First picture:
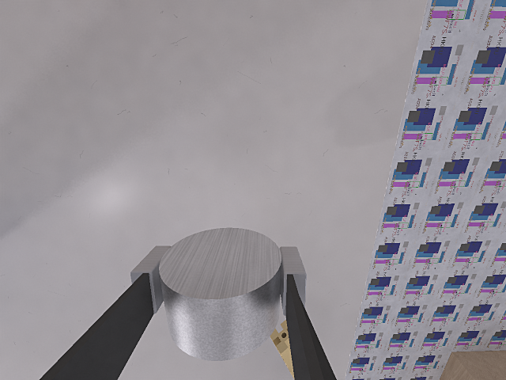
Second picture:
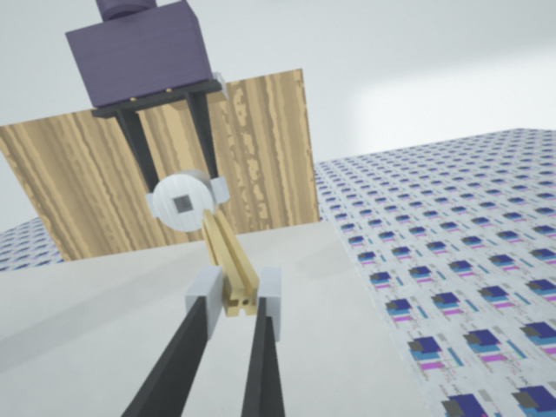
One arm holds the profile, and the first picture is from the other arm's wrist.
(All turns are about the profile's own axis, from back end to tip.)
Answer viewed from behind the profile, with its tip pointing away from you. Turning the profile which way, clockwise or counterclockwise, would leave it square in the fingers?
counterclockwise
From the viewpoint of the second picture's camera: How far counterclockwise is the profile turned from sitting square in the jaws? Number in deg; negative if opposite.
-13.8
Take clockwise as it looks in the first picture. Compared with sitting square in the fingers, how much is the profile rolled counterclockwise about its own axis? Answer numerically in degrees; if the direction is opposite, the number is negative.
13.8
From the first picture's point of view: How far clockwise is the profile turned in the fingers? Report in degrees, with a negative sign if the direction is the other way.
-13.8
